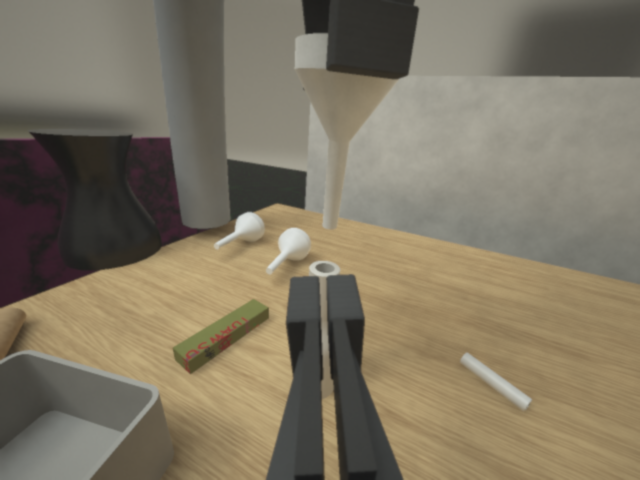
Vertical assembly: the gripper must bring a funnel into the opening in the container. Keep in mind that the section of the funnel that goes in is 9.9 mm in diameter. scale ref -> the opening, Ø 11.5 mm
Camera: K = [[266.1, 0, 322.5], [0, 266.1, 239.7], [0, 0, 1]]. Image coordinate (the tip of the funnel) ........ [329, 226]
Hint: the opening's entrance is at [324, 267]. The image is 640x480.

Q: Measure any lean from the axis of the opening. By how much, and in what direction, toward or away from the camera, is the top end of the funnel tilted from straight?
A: 5° toward the camera
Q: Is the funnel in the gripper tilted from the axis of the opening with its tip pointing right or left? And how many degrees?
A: left, 1°
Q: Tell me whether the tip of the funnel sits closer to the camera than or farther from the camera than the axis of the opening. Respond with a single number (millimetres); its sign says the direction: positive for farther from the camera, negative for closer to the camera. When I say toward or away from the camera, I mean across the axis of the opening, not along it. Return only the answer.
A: -0.3
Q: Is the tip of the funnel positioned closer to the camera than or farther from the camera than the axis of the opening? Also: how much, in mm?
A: closer, 0.3 mm
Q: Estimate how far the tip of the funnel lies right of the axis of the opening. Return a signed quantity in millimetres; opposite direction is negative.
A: 0.6
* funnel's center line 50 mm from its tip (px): [340, 127]
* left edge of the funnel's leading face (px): [322, 225]
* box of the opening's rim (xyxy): [315, 263, 334, 273]
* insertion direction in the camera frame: [-0.07, 0.91, 0.40]
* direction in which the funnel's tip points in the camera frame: [-0.09, 0.87, 0.48]
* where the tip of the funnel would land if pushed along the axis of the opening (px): [325, 268]
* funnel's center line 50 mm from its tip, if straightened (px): [338, 126]
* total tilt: 5°
